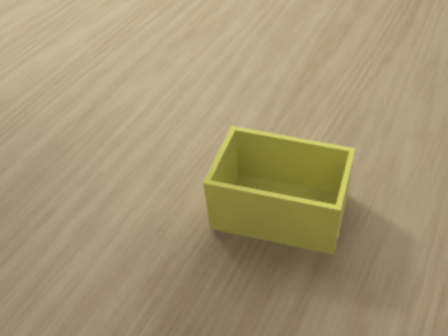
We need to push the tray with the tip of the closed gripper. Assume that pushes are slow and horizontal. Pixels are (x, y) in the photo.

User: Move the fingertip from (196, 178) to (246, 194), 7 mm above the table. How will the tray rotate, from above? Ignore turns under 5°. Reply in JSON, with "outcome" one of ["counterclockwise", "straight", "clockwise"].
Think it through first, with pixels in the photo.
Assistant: In the photo, it goes mostly right.
The center of mass is at (281, 193). Projected to the push's height, it's at (281, 205).
The push's line passes through the center of mass.
Pushing right, through the center of mass, slides it with almost no turn.
Answer: {"outcome": "straight"}
